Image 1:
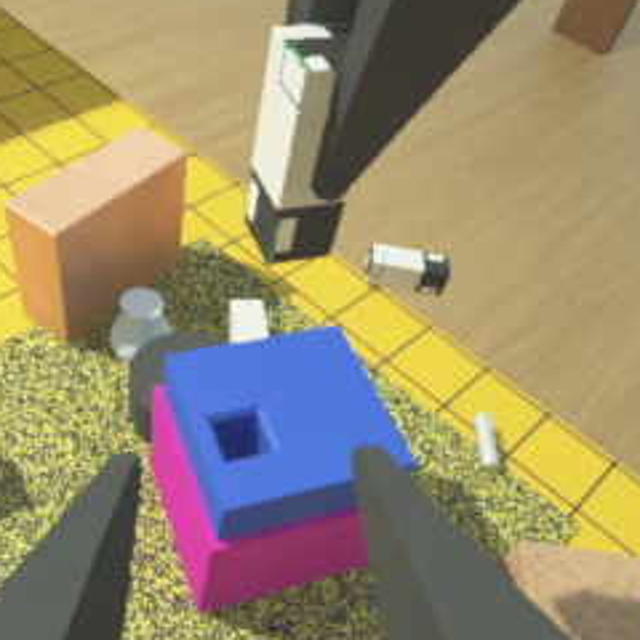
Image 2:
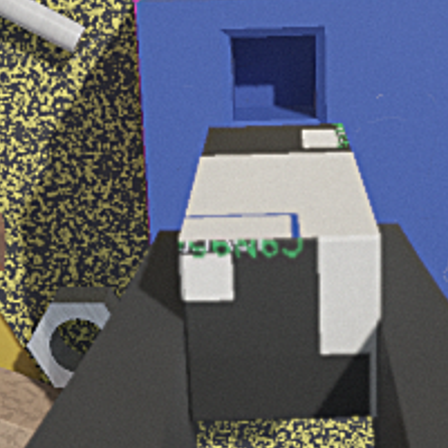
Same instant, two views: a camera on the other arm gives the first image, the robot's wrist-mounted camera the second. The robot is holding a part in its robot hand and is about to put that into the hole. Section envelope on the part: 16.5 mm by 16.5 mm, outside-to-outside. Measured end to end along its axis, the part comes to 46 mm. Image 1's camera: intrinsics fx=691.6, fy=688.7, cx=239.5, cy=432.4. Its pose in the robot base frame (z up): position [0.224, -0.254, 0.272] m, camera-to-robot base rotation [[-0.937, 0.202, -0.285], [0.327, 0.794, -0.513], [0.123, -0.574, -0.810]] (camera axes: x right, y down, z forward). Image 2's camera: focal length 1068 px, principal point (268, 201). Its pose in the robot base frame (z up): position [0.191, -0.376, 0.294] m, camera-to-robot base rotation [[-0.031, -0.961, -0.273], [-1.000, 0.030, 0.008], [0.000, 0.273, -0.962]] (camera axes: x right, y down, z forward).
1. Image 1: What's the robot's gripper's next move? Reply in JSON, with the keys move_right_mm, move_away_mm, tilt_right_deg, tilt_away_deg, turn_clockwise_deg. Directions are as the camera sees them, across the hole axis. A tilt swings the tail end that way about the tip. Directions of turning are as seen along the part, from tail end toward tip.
{"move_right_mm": 0.0, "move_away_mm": 0.0, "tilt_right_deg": 0, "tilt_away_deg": 0, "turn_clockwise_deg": 0}
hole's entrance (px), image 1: (243, 433)
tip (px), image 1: (285, 239)
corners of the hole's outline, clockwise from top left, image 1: (211, 419), (257, 409), (275, 448), (227, 459)
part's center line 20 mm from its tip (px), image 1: (301, 167)
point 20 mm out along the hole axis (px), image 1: (251, 398)
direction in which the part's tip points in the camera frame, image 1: [-0.12, 0.57, 0.81]
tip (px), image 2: (277, 188)
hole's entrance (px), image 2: (273, 80)
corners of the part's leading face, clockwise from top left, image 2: (208, 126), (342, 122), (343, 249), (214, 253)
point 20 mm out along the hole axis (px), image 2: (274, 98)
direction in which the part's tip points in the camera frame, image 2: [0.00, -0.27, 0.96]
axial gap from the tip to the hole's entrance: 0.083 m
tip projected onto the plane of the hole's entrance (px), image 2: (274, 80)
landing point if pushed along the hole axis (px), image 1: (242, 433)
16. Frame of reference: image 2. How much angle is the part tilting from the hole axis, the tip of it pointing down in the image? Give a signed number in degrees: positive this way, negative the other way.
0.1
